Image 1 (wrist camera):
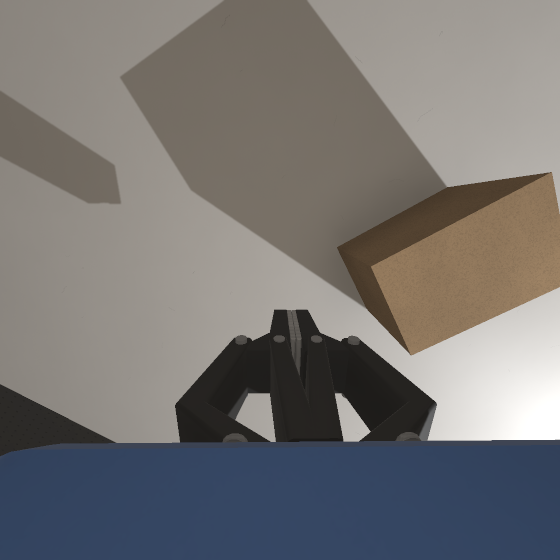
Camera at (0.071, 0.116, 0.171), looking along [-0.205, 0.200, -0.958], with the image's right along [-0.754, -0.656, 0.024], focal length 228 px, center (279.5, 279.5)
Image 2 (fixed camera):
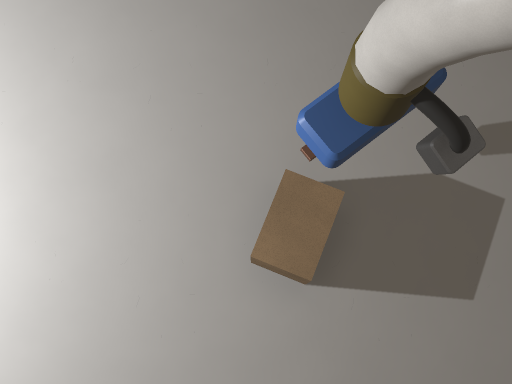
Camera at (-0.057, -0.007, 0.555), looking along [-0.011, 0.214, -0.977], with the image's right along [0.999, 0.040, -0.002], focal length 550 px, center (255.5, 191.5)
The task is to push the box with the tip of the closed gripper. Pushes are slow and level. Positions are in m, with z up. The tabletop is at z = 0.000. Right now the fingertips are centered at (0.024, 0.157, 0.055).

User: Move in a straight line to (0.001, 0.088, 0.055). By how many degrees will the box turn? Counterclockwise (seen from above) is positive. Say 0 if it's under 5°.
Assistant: -20

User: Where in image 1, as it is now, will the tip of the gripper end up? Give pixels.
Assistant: (410, 262)

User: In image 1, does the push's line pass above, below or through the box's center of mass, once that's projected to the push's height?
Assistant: Above it
